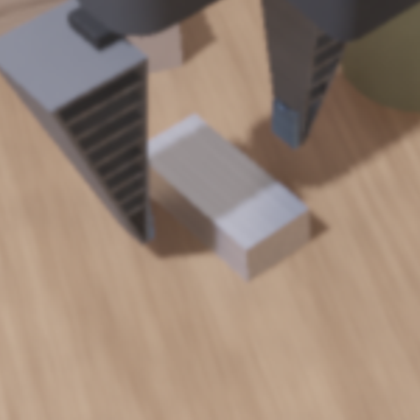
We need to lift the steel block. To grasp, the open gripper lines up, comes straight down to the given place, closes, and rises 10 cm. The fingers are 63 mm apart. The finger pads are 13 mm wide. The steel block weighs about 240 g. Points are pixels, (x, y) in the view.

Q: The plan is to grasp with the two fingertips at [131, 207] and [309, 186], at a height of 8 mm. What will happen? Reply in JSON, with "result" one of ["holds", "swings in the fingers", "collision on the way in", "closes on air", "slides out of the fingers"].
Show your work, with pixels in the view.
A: Way in: clear.
The fingers overlap it by 9 mm from their tips.
Width at the pads: 40 mm
Once gripped, the pads press on it about 10° from head-on.
Weight: about 240 g
Center of mass: [220, 195], 0 mm horizontally from the middle of where it's gripped
The pads can hold that.
Answer: {"result": "holds"}
